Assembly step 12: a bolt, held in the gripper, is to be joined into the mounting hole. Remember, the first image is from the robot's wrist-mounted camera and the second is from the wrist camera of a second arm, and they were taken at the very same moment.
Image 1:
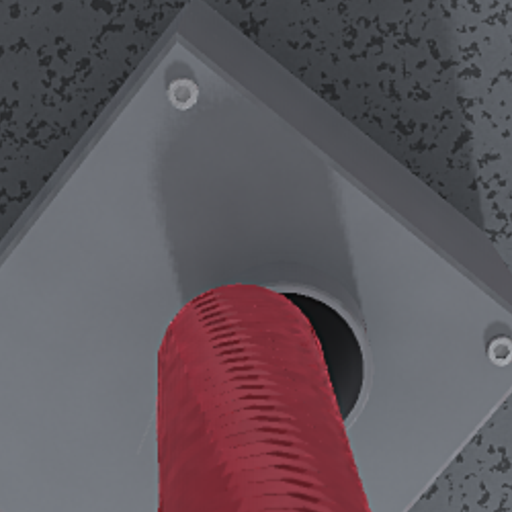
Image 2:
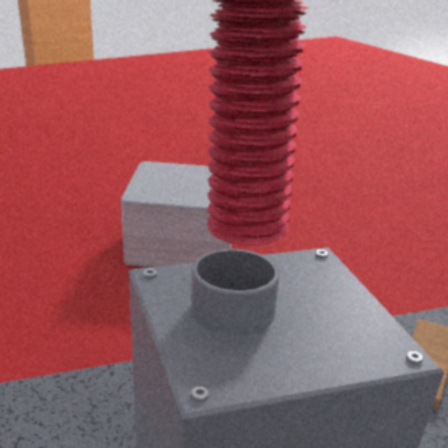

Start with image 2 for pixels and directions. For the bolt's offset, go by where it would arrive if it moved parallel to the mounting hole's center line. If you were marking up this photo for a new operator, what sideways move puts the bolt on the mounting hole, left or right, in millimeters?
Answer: Left, 2 mm

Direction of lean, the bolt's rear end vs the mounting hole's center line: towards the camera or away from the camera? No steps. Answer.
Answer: Away

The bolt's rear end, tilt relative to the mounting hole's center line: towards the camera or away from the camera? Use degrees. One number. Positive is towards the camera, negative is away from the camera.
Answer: -3

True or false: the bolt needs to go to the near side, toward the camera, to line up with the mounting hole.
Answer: False

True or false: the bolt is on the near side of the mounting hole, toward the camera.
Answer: True
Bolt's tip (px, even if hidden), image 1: [239, 360]
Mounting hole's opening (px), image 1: [283, 371]
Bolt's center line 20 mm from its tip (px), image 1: [247, 410]
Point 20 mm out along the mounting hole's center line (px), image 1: [286, 414]
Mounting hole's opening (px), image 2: [235, 269]
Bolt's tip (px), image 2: [247, 229]
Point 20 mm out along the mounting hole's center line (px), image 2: [241, 198]
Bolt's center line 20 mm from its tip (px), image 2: [251, 145]
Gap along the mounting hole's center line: 16 mm
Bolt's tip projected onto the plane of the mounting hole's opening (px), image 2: [242, 285]
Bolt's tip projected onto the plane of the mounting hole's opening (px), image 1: [240, 329]
